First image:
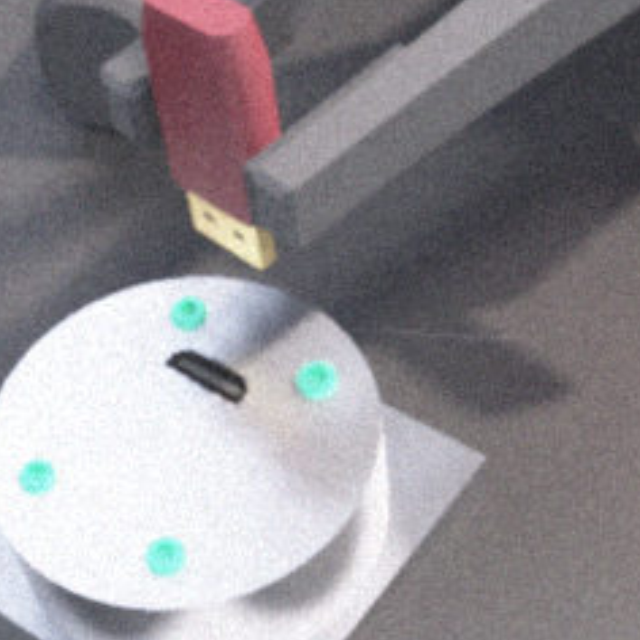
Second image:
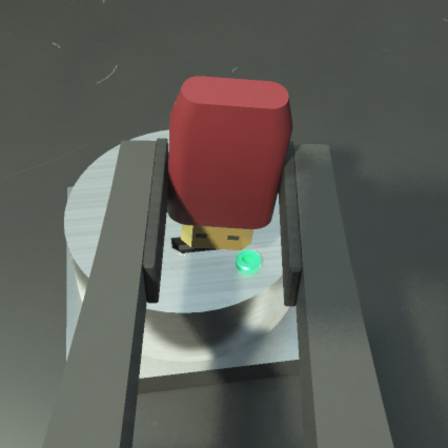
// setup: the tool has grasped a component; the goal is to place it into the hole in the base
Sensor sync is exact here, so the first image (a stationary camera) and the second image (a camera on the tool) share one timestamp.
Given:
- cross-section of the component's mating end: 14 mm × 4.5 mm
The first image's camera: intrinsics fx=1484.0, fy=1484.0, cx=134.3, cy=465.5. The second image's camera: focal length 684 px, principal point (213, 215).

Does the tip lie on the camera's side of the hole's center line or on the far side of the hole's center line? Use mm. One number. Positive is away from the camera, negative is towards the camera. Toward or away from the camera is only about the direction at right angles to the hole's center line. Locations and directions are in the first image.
9.5

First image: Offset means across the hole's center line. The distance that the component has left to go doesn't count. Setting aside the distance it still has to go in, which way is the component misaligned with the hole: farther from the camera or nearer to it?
Farther

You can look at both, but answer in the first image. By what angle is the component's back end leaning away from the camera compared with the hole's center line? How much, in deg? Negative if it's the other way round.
5

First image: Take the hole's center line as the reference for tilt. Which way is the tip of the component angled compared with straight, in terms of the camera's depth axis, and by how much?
Toward the camera, 5°

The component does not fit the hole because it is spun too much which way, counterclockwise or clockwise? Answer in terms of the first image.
clockwise
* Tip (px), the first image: (239, 240)
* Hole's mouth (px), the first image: (208, 373)
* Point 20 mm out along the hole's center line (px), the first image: (187, 285)
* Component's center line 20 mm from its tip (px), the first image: (218, 128)
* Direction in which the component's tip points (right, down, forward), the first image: [0.19, 0.62, 0.76]
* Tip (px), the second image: (216, 240)
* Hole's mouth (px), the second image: (202, 243)
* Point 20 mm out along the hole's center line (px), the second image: (202, 183)
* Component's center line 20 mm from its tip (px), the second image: (224, 174)
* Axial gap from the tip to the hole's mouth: 16.3 mm
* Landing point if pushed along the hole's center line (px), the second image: (215, 287)
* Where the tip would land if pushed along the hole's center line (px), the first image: (253, 313)

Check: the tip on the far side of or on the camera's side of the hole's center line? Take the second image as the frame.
Camera's side

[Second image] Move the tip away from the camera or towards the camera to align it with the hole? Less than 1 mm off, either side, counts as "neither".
Away

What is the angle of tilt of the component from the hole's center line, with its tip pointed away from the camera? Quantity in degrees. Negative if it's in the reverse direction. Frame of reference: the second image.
3
